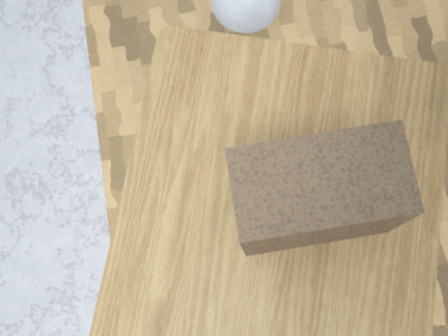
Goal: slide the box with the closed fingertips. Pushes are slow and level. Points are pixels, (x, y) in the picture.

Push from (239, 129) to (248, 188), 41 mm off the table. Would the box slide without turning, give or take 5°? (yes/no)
no
